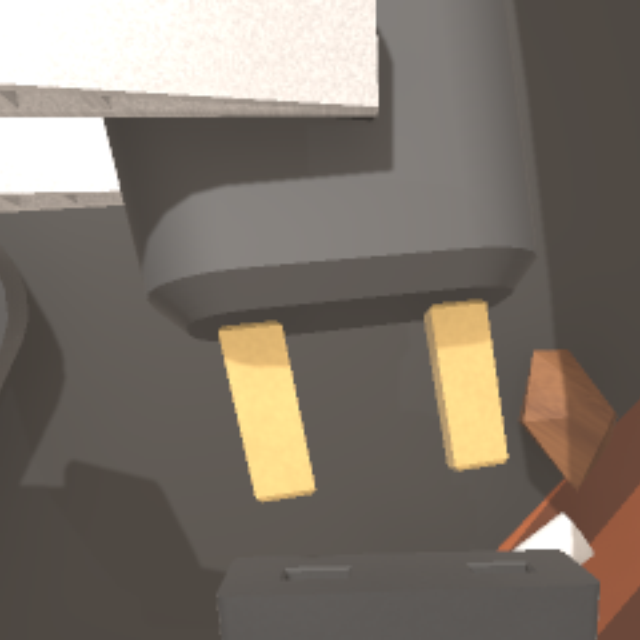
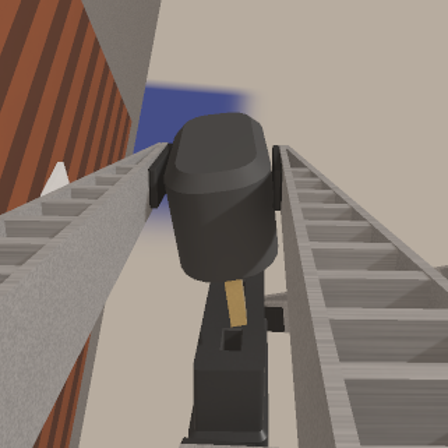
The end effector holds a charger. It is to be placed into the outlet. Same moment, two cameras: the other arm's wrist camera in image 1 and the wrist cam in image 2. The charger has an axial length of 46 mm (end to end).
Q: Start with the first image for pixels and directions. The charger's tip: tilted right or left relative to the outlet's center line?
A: Right

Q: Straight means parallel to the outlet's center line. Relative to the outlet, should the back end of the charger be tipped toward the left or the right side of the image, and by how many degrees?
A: Toward the right side, 8.8 degrees

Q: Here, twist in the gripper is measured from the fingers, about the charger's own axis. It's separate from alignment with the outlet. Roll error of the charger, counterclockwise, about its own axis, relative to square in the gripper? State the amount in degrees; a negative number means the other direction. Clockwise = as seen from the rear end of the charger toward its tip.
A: 5.7

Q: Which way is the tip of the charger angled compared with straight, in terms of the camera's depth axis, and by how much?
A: Toward the camera, 5.7°

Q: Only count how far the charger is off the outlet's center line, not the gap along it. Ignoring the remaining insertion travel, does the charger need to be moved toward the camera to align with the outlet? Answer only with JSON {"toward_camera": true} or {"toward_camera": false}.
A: {"toward_camera": false}

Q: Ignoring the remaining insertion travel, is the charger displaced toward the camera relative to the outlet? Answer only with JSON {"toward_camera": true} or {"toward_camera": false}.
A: {"toward_camera": true}

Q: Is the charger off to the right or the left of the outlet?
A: It's off to the left.

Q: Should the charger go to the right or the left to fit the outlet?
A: It should go to the right.

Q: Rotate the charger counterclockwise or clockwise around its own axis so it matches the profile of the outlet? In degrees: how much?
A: Clockwise, 5.2°
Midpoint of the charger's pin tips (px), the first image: (385, 481)
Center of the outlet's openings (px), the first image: (411, 570)
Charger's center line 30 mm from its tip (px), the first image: (331, 189)
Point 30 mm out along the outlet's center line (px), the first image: (406, 296)
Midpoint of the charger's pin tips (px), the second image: (237, 285)
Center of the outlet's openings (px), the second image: (234, 310)
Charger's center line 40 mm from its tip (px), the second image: (220, 161)
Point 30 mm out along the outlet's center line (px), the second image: (235, 218)
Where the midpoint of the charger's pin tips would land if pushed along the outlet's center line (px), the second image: (237, 317)
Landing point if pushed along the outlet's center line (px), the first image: (387, 572)

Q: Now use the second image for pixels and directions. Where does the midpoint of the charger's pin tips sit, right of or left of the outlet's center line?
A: Right
